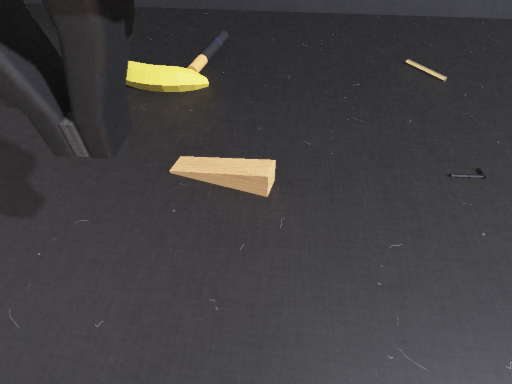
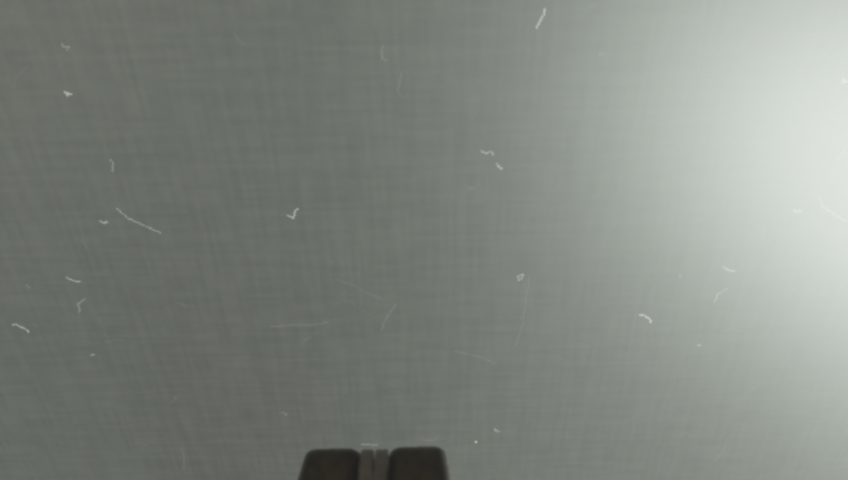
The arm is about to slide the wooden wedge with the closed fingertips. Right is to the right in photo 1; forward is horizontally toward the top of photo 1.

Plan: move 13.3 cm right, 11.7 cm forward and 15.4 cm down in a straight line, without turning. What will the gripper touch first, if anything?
The table
